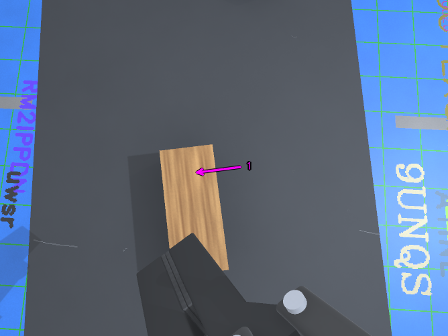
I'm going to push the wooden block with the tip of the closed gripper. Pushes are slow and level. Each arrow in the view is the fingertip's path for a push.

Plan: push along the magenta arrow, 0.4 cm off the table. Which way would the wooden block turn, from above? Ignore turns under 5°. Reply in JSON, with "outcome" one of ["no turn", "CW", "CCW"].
{"outcome": "CCW"}
